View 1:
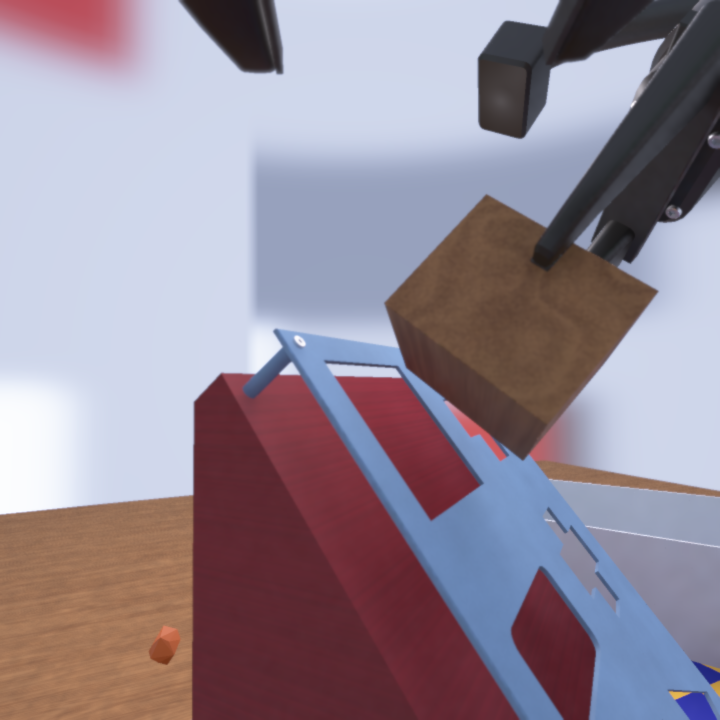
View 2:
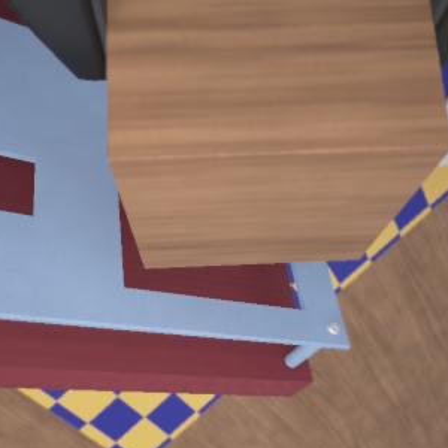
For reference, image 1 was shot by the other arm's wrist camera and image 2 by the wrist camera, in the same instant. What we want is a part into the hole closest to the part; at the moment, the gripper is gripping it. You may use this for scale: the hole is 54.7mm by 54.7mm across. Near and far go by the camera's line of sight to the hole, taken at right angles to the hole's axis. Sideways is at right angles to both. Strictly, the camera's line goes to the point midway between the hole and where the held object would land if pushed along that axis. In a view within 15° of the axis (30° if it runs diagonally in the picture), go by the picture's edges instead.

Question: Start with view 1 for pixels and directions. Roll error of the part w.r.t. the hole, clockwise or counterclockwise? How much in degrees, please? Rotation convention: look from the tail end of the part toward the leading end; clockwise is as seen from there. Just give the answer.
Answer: Clockwise, 2 deg
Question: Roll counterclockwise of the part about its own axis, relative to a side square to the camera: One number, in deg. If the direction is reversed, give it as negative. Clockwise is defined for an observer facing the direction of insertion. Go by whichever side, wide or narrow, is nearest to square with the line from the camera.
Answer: -12
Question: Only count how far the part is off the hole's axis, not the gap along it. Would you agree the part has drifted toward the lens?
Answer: Yes
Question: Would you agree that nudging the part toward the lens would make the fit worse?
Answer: Yes
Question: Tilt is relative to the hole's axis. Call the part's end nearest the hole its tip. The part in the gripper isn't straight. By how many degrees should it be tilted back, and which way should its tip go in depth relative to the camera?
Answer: 27°, tip away from the camera
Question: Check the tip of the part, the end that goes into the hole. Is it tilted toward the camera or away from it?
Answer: Toward the camera
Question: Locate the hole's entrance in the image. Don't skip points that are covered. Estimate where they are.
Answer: x=411, y=427
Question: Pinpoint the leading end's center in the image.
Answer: x=459, y=389
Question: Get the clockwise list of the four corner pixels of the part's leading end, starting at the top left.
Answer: x=383, y=303, x=547, y=425, x=523, y=461, x=405, y=367
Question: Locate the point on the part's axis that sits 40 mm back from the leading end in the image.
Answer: x=539, y=298
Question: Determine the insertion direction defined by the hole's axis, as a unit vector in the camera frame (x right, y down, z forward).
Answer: [-0.69, 0.63, 0.35]
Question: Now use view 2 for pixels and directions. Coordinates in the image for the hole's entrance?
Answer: x=209, y=221
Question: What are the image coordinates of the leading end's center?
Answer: x=245, y=166
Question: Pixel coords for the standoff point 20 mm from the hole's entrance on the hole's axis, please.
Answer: x=240, y=170
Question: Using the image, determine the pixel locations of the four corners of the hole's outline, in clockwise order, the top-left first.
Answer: x=114, y=132, x=272, y=173, x=305, y=310, x=123, y=287
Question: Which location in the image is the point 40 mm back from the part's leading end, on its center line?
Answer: x=265, y=35
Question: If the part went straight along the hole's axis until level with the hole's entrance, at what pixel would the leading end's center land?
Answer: x=213, y=220
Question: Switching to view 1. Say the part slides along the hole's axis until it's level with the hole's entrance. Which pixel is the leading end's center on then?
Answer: x=410, y=429
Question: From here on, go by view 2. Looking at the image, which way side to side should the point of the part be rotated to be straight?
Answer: Left
